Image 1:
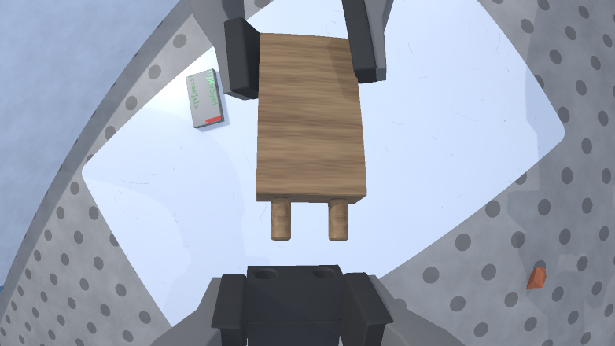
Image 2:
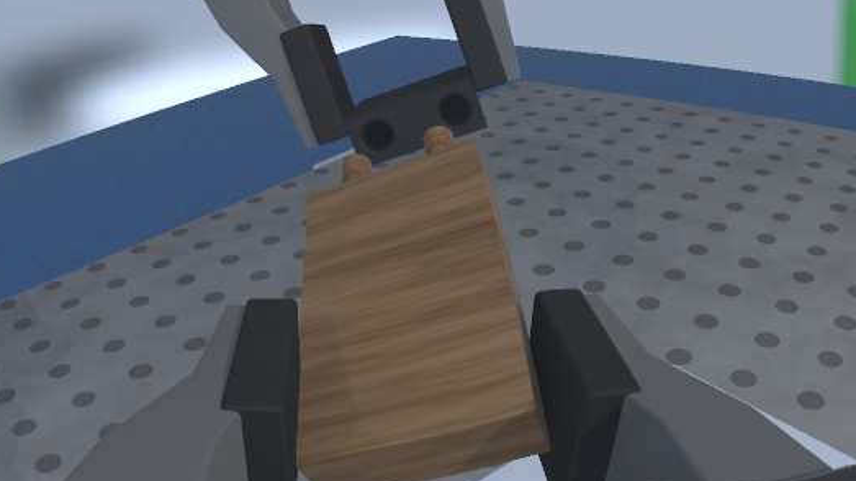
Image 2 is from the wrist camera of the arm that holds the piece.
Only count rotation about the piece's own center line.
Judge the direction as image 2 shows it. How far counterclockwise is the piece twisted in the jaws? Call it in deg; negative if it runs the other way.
22
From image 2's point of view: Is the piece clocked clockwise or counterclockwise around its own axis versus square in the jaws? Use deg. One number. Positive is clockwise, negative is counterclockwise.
-22
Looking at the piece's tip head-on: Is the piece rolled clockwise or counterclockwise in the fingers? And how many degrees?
Clockwise, 22 degrees
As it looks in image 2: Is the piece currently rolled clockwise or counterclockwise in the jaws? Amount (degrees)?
Counterclockwise, 22 degrees
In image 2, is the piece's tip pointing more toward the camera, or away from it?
Away
